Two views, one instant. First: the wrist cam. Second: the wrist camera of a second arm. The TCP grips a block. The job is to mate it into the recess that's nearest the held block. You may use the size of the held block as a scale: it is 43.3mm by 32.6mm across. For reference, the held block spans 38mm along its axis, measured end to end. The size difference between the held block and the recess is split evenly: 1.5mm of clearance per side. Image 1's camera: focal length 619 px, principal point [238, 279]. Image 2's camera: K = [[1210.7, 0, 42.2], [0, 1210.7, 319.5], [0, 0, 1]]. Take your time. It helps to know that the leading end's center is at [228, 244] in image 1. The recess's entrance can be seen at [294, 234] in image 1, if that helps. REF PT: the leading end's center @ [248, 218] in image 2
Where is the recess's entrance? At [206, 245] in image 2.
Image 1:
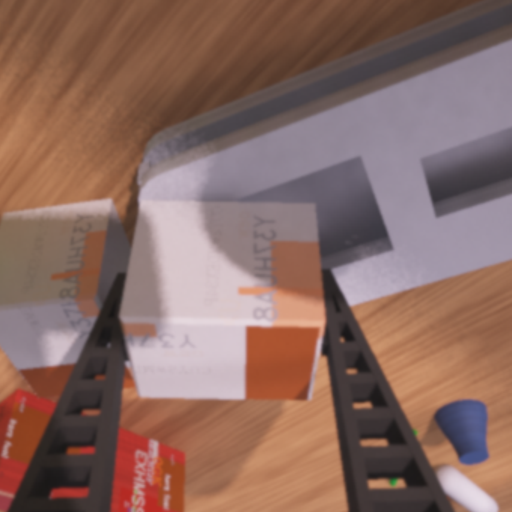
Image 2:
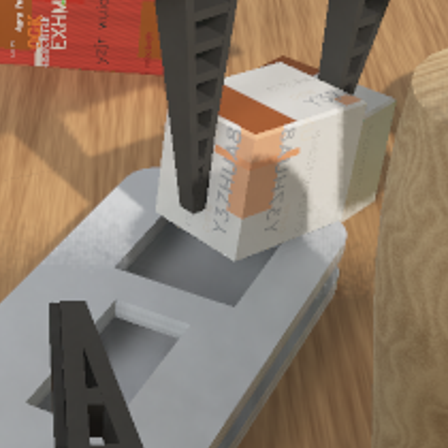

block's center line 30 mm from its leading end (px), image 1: [224, 335]
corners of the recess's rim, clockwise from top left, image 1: [187, 217], [360, 155], [394, 249], [242, 296]
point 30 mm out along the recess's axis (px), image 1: [306, 321]
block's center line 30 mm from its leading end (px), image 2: [264, 123]
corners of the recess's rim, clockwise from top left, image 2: [182, 192], [295, 225], [234, 307], [113, 267]
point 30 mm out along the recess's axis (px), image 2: [218, 152]
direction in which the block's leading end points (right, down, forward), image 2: [-0.05, 0.82, 0.56]
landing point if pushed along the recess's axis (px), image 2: [247, 223]
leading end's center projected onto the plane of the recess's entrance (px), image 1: [228, 240]
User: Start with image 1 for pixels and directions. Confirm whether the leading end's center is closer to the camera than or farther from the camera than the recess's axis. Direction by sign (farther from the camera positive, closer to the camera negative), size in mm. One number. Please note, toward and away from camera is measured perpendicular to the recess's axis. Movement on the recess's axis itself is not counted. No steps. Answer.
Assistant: 0
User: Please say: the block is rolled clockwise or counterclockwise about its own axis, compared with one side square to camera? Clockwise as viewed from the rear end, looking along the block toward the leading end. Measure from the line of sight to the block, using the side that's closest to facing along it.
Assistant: counterclockwise
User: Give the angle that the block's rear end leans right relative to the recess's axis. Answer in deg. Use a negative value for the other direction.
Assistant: -3.3
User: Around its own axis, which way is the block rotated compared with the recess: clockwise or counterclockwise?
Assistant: clockwise
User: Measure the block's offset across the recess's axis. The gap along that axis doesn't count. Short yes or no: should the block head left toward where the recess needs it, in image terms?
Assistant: No
